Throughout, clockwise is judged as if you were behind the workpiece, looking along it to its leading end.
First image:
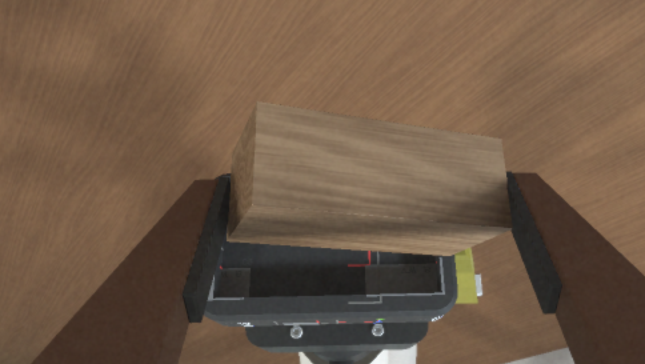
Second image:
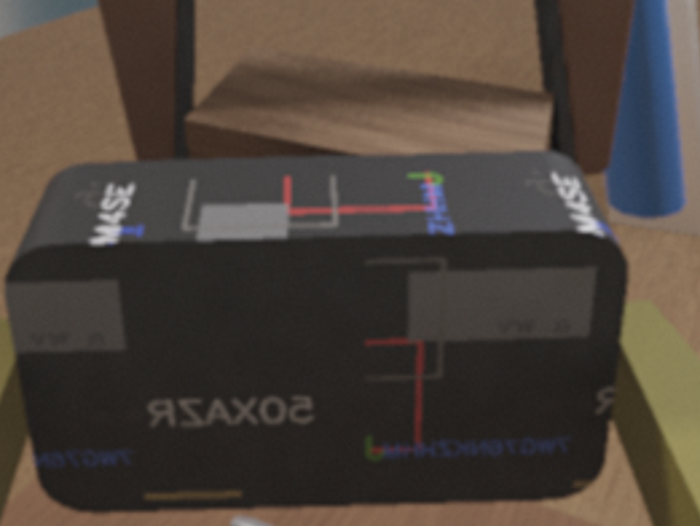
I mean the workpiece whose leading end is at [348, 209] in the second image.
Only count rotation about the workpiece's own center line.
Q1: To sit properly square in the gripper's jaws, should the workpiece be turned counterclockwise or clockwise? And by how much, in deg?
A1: 0 deg
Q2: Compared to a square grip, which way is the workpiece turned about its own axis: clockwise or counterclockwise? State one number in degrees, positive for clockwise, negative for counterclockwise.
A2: 0
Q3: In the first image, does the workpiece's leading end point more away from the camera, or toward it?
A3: away
